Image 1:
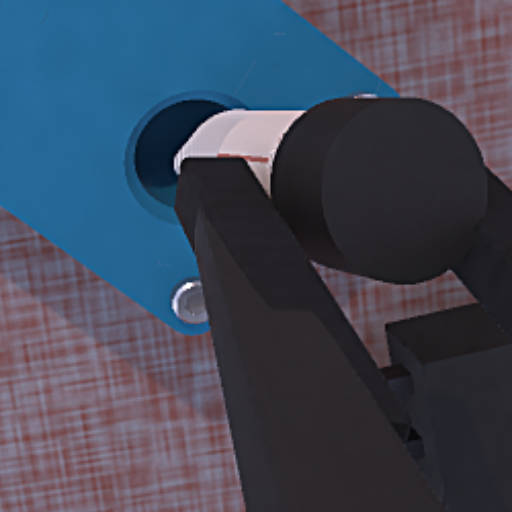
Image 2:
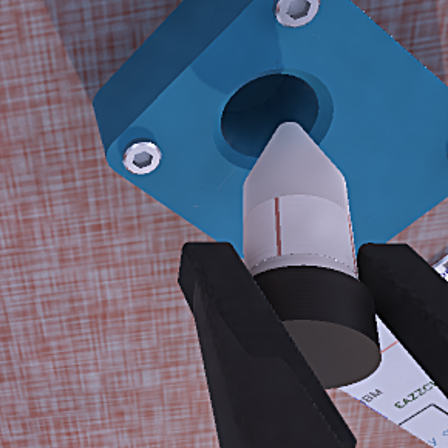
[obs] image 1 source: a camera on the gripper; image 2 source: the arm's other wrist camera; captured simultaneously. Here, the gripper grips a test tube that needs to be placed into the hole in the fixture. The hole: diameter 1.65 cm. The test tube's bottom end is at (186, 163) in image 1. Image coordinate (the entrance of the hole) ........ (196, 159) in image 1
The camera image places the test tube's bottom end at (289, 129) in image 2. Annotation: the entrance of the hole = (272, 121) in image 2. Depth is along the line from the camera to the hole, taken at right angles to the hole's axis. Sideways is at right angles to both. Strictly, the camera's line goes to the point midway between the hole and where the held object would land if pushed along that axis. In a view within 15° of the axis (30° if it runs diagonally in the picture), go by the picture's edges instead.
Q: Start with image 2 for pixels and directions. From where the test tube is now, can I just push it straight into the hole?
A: No. Tilt the test tube's rear end 19° to the right and 5° nearer to the camera, pivoting on its leading end. Move the test tube 1.5 mm to the left and 1.5 mm nearer to the camera. Then guide it straight in.
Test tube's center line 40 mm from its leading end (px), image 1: (381, 187)
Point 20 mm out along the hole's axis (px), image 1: (244, 213)
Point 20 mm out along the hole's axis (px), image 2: (314, 186)
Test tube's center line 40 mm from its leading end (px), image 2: (303, 334)
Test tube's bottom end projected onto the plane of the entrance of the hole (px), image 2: (284, 123)
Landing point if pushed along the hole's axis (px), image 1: (181, 157)

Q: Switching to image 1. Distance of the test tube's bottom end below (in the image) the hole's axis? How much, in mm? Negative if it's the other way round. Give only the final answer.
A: -0.2
